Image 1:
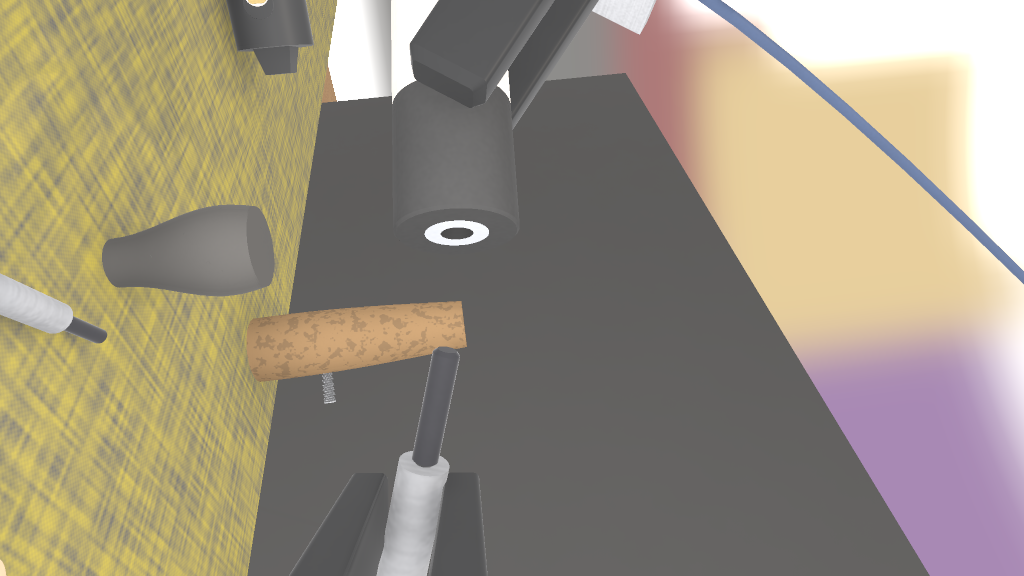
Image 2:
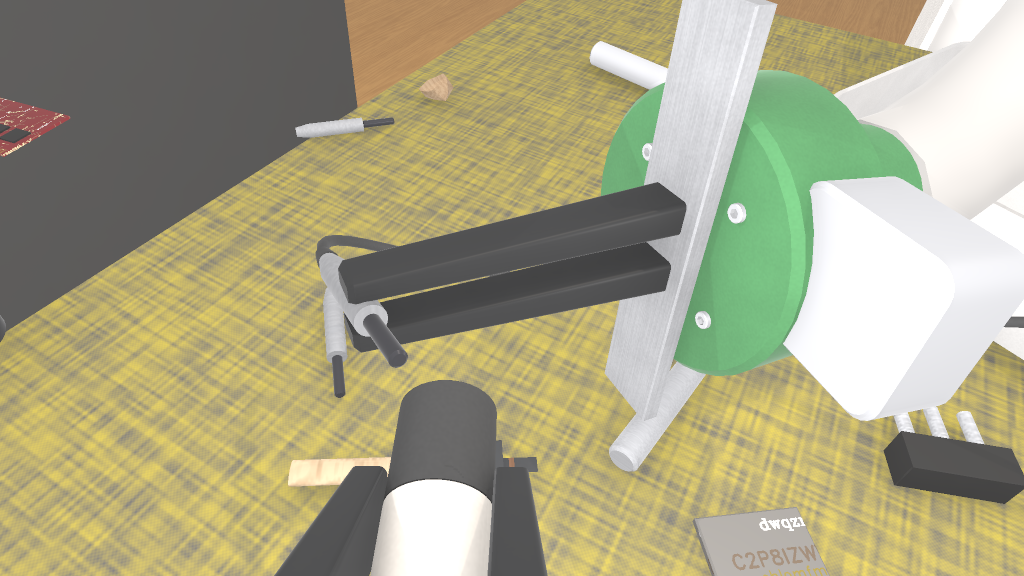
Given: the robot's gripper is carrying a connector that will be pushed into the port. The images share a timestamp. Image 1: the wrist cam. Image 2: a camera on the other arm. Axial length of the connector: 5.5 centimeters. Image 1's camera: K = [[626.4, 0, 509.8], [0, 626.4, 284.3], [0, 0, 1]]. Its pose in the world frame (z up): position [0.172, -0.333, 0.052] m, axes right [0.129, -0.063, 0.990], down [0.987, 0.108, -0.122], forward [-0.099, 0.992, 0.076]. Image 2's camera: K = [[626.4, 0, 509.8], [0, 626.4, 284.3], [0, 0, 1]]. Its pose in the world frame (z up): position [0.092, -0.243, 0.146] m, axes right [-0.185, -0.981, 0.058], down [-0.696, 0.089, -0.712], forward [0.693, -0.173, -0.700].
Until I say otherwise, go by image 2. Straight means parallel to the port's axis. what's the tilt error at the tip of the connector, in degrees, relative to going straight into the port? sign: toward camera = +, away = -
+20°

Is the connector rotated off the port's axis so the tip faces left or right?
right

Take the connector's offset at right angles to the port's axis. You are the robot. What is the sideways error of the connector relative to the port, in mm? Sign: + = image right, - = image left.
-10 mm

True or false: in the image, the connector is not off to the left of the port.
False

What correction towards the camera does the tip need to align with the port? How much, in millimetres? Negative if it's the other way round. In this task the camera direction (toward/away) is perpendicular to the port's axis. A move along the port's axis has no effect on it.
4

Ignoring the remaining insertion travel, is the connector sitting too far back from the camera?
Yes.
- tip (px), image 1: (447, 349)
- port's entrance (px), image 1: (457, 233)
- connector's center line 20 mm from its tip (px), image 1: (421, 474)
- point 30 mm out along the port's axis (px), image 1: (466, 464)
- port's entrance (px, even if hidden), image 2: (448, 410)
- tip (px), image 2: (399, 360)
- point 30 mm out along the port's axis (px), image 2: (460, 297)
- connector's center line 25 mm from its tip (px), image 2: (361, 307)
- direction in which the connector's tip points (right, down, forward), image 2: [0.48, 0.38, -0.79]
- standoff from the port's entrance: 14 mm
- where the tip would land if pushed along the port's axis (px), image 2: (388, 416)
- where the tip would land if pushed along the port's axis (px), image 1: (444, 261)

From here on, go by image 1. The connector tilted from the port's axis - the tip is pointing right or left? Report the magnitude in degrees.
13° right

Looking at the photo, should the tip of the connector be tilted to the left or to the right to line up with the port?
To the left.

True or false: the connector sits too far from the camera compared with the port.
True

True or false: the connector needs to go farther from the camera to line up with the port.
False
